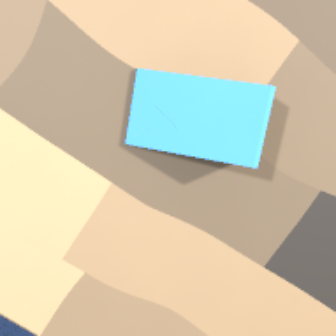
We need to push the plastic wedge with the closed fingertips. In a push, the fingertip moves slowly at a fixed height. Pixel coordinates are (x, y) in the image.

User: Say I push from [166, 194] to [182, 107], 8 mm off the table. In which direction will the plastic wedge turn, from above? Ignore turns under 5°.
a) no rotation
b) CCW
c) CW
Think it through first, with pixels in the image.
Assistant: In the image, it goes mostly up.
The center of mass is at [210, 118].
The push's line passes left of the center of mass.
Pushing up, left of the center of mass, turns it clockwise.
Answer: c
